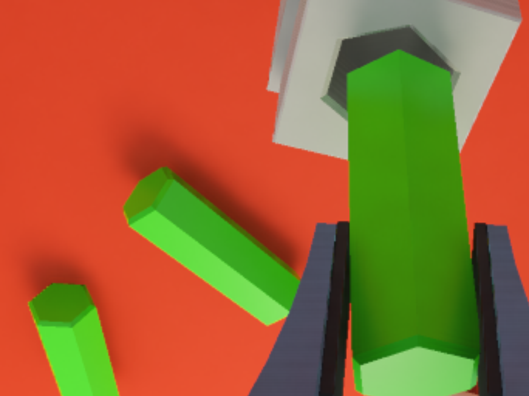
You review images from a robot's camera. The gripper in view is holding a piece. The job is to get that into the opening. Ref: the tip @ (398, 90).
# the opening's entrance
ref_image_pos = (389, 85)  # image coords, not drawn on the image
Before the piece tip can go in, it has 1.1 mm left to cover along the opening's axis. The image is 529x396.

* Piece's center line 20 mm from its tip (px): (405, 190)
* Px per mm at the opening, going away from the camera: 5.4
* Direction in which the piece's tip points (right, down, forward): [-0.08, -0.84, 0.53]
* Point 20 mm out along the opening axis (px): (390, 172)
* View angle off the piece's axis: 43°
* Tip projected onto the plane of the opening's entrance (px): (398, 86)

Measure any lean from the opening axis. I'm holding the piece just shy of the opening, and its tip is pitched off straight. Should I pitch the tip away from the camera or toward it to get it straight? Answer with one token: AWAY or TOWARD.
AWAY

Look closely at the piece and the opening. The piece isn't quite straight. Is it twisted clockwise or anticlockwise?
anticlockwise

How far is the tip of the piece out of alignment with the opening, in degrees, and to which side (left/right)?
2 degrees, left

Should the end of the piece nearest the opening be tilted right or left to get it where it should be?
right

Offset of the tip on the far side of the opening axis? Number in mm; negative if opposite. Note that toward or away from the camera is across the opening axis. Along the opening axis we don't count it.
0.1

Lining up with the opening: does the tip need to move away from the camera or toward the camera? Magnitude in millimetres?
0.1 mm toward
